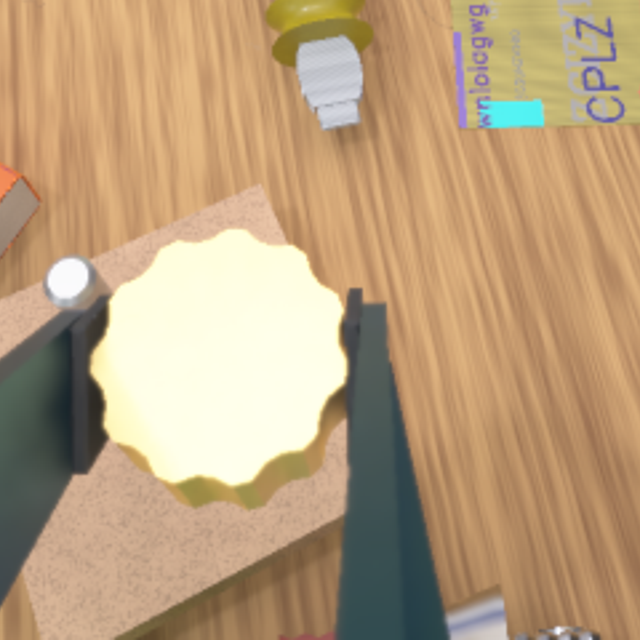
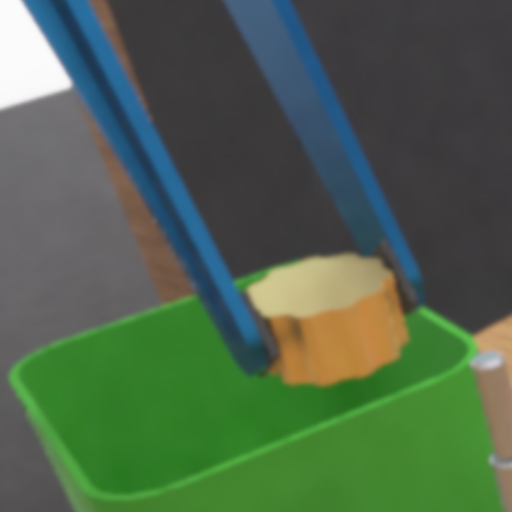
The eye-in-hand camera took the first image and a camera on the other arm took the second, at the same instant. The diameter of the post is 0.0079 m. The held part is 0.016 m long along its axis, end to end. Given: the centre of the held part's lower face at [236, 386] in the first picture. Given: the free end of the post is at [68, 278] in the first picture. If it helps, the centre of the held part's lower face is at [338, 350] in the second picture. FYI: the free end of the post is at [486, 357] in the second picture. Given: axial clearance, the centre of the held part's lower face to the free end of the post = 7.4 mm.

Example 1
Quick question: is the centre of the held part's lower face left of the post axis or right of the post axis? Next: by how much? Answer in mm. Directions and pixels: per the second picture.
Left, 31 mm

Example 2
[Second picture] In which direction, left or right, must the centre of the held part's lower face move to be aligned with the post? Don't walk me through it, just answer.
Right

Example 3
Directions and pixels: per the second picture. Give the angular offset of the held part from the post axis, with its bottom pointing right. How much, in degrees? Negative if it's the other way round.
-2

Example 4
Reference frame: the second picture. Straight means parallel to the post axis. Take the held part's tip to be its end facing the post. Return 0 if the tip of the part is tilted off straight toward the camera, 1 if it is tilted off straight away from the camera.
1
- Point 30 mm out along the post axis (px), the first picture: [8, 204]
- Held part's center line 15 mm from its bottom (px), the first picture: [221, 352]
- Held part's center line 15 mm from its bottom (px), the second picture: [319, 289]
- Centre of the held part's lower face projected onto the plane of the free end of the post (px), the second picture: [347, 379]
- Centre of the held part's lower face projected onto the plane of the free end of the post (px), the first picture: [242, 397]
